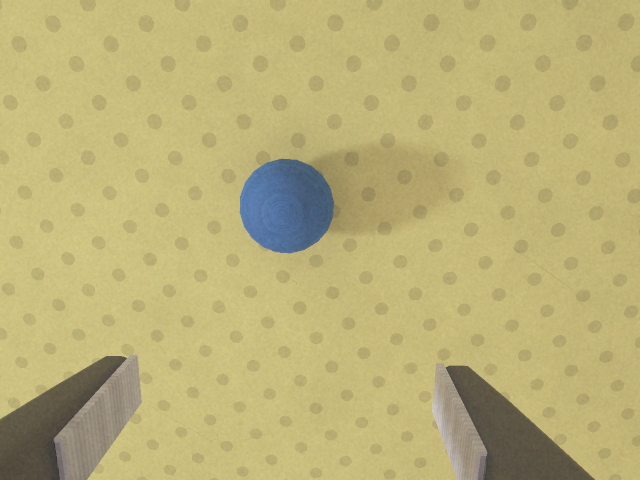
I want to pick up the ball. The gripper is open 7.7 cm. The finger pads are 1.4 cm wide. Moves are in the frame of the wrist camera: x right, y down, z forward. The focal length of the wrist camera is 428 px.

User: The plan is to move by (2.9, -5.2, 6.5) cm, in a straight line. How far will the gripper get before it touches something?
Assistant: About 7.9 cm

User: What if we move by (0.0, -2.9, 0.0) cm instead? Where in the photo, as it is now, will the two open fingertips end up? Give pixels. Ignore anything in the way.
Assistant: (140, 269) and (433, 276)

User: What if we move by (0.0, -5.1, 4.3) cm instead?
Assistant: (190, 200) and (401, 204)

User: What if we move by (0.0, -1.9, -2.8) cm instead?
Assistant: (81, 325) and (471, 336)

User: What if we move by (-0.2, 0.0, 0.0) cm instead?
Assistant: (134, 378) and (427, 386)
